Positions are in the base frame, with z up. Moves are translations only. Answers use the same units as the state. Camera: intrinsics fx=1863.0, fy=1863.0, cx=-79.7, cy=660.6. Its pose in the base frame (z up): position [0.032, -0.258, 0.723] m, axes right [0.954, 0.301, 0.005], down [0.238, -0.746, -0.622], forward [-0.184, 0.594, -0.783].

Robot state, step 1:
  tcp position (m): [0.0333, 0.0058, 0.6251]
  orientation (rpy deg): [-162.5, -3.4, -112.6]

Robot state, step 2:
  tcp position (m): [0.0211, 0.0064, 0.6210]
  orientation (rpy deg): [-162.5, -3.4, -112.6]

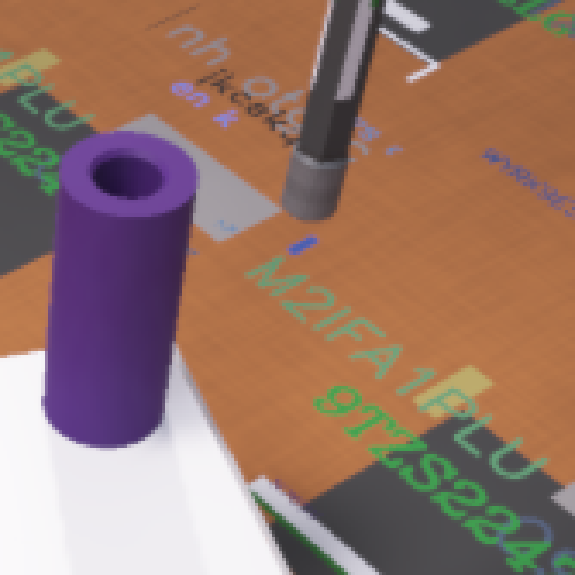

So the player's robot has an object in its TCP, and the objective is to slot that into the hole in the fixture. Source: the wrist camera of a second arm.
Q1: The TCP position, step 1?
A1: [0.0333, 0.0058, 0.6251]
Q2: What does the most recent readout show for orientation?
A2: [-162.5, -3.4, -112.6]
